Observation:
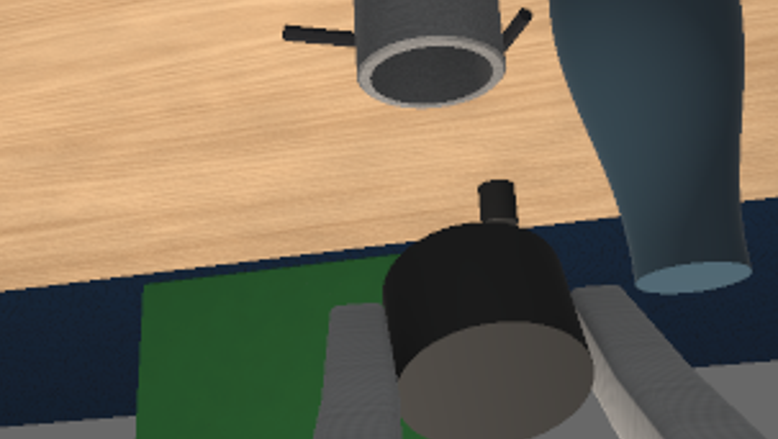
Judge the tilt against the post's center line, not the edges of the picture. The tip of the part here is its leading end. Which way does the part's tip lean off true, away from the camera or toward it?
Away

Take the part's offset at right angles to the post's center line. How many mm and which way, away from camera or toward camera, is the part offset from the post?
4 mm away from the camera.

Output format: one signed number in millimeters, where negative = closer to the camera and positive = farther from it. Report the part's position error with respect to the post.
4

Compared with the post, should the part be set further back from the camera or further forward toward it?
Further forward

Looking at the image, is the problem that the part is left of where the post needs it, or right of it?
It's right of it.

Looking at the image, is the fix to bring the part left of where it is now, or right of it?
The fix is to bring it left.

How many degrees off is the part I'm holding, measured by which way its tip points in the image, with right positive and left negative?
-5°

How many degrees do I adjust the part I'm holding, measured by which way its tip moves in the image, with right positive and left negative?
5°

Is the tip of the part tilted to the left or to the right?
The tip is tilted to the left.
